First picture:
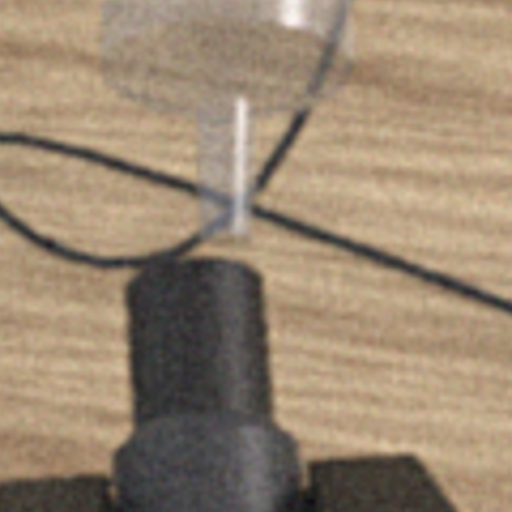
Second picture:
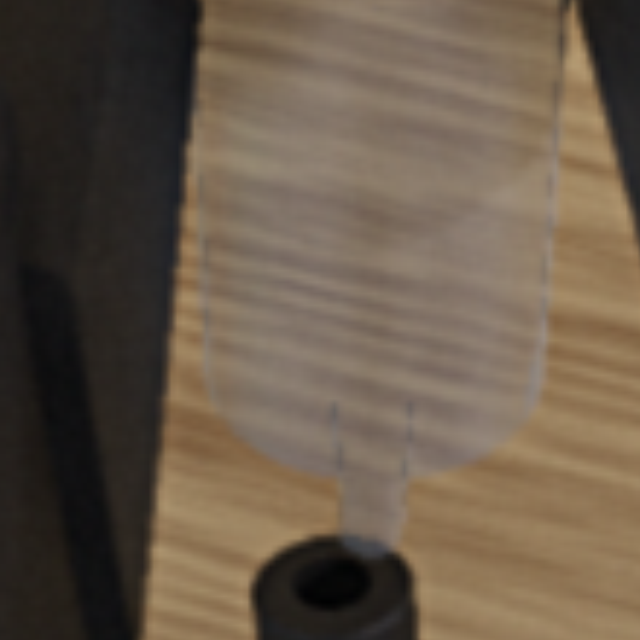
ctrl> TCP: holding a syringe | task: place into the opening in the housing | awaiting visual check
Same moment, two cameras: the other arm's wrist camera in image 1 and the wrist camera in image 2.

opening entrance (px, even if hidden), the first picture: [193, 279]
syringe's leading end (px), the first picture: [226, 240]
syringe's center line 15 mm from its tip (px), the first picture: [226, 44]
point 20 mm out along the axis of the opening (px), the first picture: [175, 23]
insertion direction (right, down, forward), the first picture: [0.07, 0.98, -0.17]
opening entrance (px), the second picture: [332, 582]
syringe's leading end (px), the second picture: [371, 534]
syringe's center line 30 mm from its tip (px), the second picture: [377, 95]
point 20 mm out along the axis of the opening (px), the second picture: [304, 303]
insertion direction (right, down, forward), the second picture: [0.07, 0.93, 0.36]
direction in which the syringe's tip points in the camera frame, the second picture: [0.00, 0.91, 0.42]
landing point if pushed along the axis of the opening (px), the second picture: [374, 572]
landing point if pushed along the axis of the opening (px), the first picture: [229, 280]

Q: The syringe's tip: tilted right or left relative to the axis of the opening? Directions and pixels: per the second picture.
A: left

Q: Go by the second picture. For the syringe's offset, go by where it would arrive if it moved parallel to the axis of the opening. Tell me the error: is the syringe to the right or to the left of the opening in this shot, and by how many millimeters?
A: To the right, 2.5 millimeters

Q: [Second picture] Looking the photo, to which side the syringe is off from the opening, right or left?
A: Right

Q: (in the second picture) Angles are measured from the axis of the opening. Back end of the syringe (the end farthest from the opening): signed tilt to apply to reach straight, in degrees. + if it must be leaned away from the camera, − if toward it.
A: 3.9°

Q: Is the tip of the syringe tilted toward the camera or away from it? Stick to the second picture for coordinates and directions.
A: away
